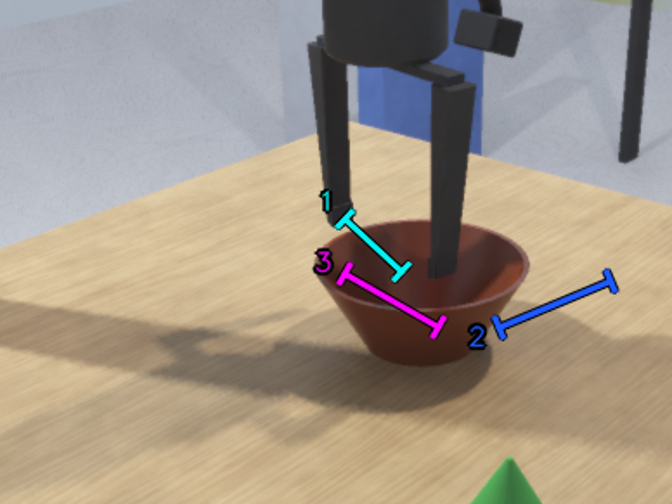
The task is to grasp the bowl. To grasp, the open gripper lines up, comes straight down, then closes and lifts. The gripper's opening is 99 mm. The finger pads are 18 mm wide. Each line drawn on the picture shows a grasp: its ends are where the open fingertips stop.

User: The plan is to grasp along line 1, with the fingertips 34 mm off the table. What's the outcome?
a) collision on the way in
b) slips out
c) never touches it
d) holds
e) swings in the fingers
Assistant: e
